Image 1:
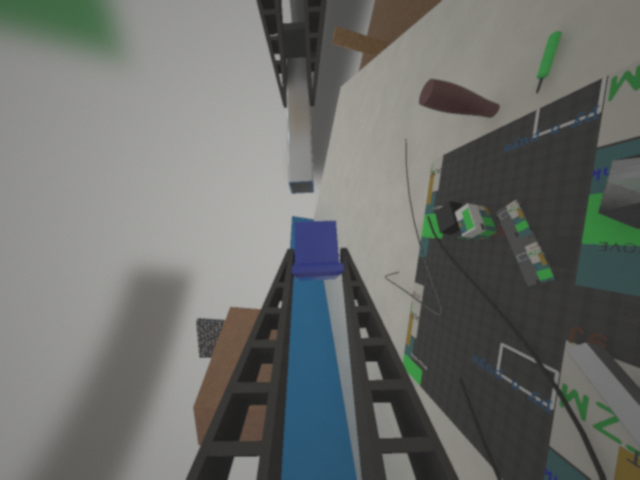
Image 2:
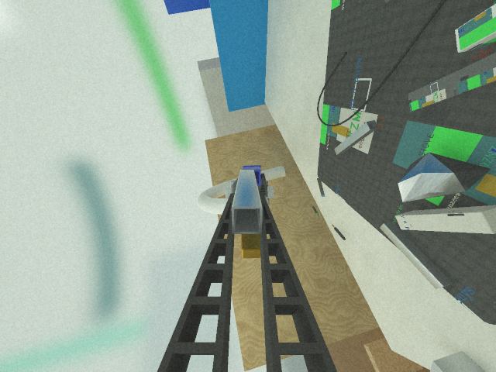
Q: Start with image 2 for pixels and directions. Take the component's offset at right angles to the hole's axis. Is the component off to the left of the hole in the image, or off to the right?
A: It's off to the left.

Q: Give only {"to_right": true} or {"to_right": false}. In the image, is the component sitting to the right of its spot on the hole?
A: {"to_right": false}

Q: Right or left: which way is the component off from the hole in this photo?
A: It's off to the left.

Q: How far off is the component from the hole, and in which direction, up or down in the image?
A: 8.3 mm up

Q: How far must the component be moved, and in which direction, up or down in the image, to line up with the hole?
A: 8.3 mm down

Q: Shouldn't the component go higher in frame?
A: No
